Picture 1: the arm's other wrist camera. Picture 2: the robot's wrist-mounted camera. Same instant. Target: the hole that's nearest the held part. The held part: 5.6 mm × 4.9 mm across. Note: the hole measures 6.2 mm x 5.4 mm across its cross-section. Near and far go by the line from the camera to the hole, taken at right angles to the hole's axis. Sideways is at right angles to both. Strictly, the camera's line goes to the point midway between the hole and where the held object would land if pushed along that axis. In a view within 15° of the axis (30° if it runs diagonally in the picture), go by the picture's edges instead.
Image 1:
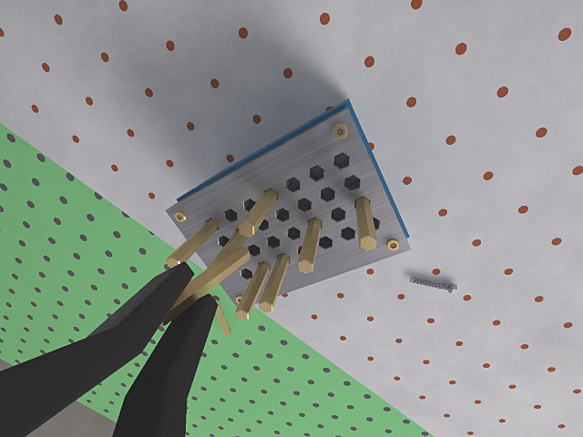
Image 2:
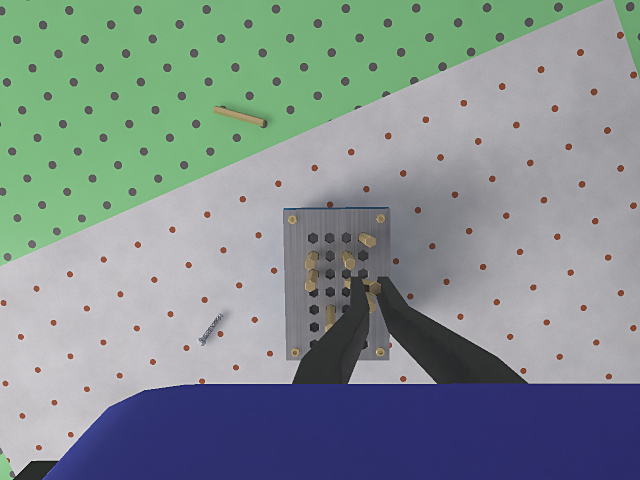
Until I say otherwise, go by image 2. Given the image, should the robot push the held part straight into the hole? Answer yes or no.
No. Tilt the held part's rear end 11° to the left and 9° toward the bottom of the picture, pivoting on its tip. Then slide it straight in.
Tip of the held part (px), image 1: [244, 253]
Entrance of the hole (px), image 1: [261, 224]
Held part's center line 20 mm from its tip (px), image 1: [206, 280]
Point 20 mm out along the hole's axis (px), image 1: [246, 248]
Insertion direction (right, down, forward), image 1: [0.16, -0.42, 0.90]
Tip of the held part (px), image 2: [349, 283]
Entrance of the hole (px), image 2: [346, 274]
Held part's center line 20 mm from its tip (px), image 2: [361, 285]
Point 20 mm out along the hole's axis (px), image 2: [349, 281]
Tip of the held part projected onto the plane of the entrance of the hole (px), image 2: [346, 274]
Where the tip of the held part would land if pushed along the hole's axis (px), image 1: [262, 224]
